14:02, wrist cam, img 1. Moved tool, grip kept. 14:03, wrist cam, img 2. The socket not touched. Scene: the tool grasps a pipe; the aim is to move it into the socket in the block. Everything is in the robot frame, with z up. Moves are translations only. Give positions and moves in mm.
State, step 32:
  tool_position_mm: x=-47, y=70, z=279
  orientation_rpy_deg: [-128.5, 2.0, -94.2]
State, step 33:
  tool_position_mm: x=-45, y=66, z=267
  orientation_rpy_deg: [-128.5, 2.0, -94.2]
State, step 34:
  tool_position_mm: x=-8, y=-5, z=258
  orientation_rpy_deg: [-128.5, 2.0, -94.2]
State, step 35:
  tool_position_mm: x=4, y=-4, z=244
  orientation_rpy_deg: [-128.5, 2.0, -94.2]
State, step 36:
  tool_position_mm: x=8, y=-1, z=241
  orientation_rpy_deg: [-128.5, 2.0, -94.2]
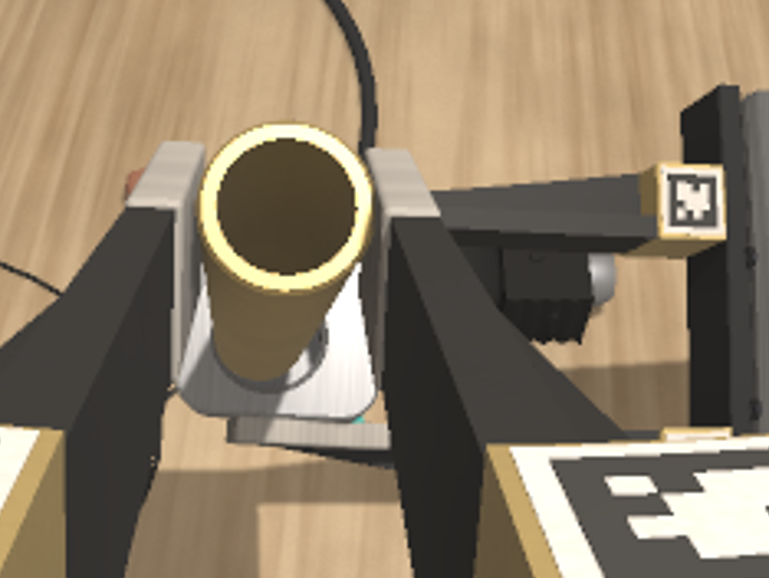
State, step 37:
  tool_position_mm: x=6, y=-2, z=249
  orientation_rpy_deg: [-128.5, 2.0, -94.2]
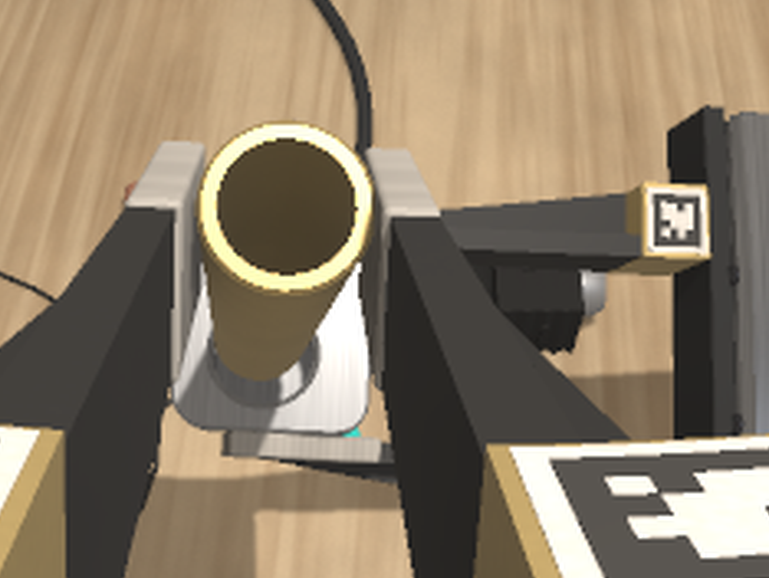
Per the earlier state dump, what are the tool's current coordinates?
x=6, y=-2, z=249
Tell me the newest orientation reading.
[-128.5, 2.0, -94.2]
